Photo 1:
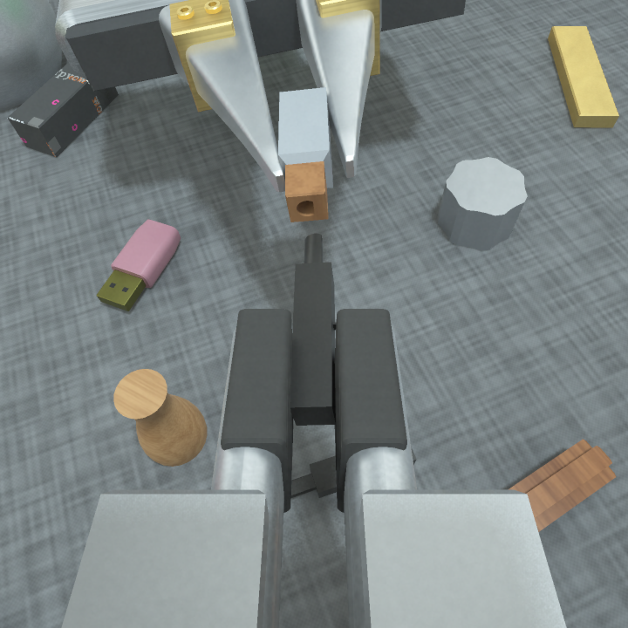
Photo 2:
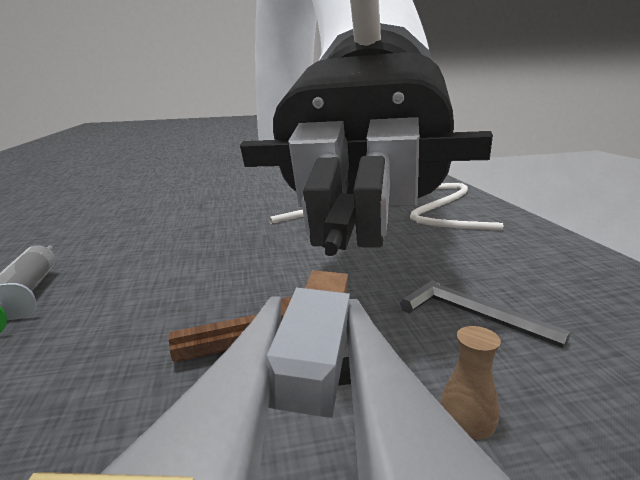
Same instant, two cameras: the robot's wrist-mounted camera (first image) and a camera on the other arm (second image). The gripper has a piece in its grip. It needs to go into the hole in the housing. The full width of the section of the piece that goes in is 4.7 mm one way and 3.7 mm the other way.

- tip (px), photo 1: (316, 240)
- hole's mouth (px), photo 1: (307, 208)
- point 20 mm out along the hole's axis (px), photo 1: (308, 278)
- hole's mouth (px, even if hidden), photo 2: (329, 286)
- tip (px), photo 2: (329, 248)
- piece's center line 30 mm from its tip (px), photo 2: (345, 212)
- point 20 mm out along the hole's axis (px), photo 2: (339, 253)
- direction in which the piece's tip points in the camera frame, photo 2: [-0.21, 0.39, -0.90]
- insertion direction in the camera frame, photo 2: [-0.17, 0.39, -0.91]
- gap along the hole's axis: 13.4 mm
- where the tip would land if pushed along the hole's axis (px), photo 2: (321, 271)
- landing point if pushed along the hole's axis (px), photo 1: (314, 194)

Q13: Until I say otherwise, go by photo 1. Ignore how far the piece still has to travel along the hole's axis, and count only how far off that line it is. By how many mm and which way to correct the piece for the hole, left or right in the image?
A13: 1.7 mm left

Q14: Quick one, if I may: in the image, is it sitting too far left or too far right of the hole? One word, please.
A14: right

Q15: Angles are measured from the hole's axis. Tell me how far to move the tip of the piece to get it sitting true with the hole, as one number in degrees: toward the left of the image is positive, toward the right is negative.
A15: 2°

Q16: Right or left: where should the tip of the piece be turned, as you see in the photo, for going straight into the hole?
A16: left

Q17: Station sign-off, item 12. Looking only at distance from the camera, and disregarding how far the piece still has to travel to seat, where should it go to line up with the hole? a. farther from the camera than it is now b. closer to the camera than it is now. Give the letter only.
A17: a

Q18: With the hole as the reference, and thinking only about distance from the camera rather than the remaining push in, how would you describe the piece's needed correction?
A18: Further from the camera
